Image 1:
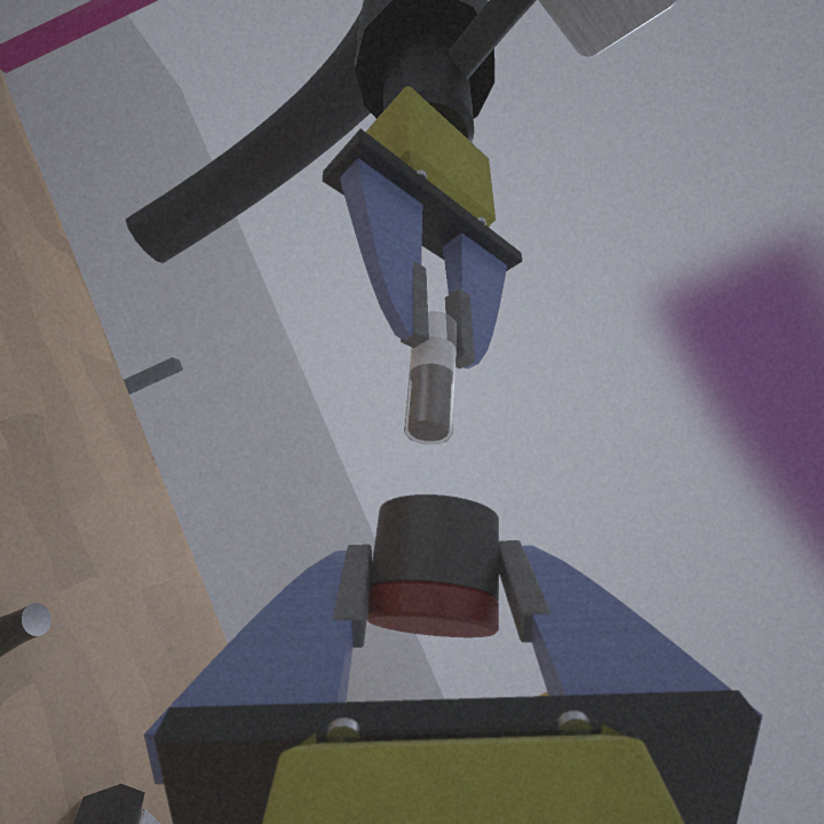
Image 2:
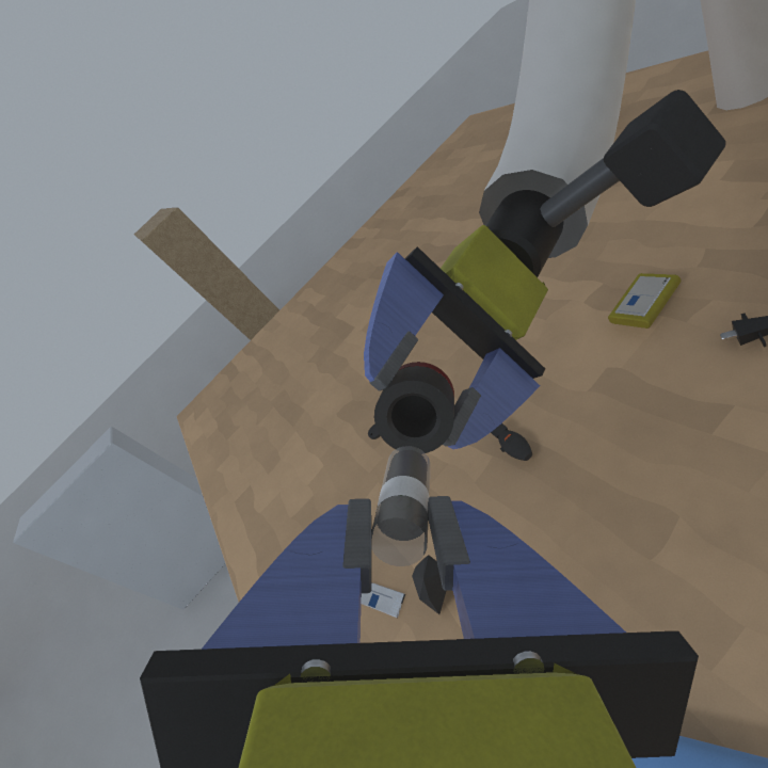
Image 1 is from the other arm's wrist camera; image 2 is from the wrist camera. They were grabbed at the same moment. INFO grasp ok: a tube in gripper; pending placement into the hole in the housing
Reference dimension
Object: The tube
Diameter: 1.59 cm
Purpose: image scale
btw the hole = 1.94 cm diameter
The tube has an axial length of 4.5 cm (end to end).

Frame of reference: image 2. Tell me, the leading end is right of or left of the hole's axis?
Right

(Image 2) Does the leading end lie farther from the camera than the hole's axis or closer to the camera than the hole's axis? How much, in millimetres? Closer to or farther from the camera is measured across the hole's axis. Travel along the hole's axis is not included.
Farther, 6 mm

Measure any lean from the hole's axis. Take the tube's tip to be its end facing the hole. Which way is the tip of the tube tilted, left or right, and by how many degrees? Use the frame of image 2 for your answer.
Left, 2 degrees

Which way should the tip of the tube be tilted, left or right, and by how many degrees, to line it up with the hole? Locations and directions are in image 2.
Right, 2 degrees
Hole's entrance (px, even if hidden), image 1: (438, 517)
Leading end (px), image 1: (428, 435)
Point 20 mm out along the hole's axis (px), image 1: (442, 453)
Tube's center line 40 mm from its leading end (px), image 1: (434, 336)
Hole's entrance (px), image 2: (413, 418)
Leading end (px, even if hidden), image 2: (409, 464)
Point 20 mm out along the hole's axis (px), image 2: (408, 439)
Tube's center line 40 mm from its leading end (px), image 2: (399, 531)
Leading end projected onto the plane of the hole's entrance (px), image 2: (415, 432)
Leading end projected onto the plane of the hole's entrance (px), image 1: (420, 519)

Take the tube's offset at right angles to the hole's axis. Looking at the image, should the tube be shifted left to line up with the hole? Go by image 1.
No

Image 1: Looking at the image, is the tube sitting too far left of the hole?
Yes

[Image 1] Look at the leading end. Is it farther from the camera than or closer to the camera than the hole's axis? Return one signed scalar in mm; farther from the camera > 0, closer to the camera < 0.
4

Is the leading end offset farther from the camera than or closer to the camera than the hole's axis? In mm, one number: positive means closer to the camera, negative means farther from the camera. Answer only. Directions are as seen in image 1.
-4
